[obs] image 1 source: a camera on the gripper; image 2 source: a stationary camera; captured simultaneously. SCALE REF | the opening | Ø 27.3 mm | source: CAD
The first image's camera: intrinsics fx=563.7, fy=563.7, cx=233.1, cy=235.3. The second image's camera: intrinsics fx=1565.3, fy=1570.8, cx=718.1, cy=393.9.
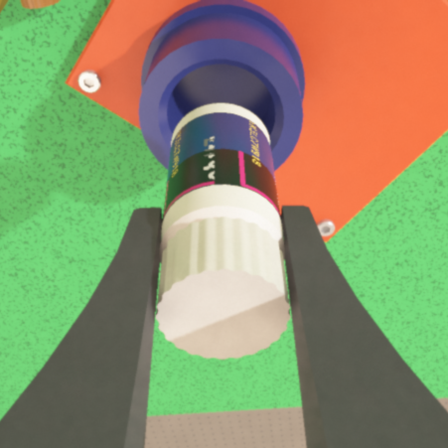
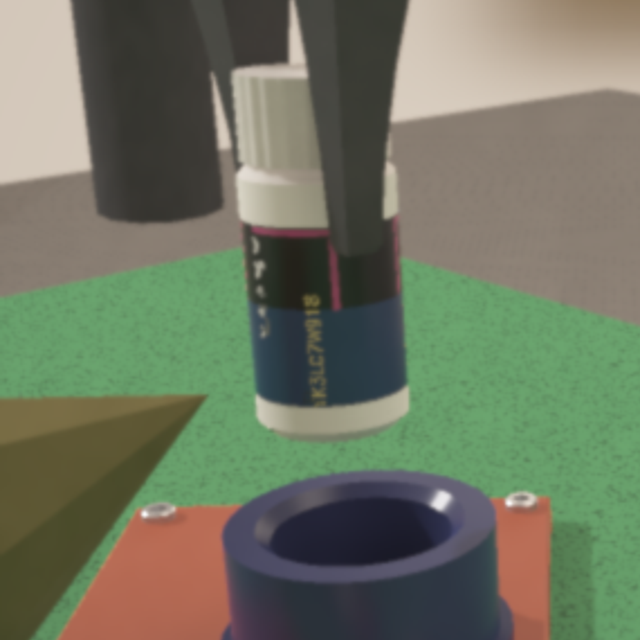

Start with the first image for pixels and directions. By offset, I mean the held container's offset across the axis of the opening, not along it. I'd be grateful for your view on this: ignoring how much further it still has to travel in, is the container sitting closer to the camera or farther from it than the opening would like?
closer
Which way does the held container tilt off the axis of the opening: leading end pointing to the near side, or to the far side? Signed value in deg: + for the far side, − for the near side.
-1
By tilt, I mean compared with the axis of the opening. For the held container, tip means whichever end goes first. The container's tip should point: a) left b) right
b
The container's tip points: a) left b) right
a
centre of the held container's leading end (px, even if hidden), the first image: (220, 143)
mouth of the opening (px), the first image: (220, 120)
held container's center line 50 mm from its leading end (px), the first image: (223, 312)
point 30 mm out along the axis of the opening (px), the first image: (216, 188)
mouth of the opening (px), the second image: (361, 521)
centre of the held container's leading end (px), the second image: (335, 423)
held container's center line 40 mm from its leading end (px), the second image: (315, 151)
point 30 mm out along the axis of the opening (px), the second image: (347, 332)
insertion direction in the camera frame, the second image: [-0.01, 0.94, 0.34]
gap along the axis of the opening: 16 mm
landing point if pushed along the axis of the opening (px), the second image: (343, 525)
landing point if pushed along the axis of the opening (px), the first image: (222, 110)
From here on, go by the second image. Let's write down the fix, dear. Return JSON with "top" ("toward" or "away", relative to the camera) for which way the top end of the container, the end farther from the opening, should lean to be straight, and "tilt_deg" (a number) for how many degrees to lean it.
{"top": "toward", "tilt_deg": 3}
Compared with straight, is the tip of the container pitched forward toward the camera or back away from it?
The tip is pitched forward toward the camera.
